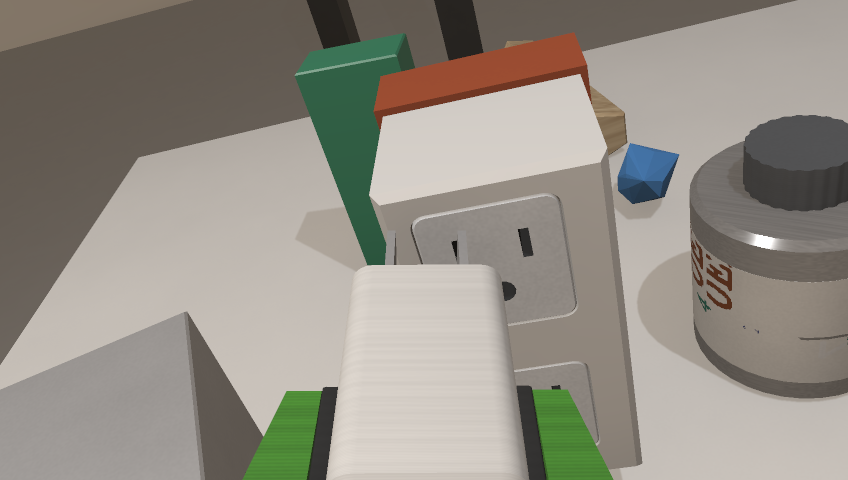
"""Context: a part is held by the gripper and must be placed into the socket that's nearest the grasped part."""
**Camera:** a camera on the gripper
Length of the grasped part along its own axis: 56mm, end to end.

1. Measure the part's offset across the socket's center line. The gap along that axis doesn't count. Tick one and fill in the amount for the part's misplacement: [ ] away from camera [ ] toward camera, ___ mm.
Toward camera, 4 mm

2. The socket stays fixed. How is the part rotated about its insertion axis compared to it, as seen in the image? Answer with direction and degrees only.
clockwise 14 degrees

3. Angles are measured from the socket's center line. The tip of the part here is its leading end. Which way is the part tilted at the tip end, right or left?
Left

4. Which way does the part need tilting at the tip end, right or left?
Right

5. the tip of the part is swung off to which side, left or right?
left

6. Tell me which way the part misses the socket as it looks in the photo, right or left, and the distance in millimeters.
Left, 14 millimeters

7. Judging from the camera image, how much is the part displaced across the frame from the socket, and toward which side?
14 mm toward the left
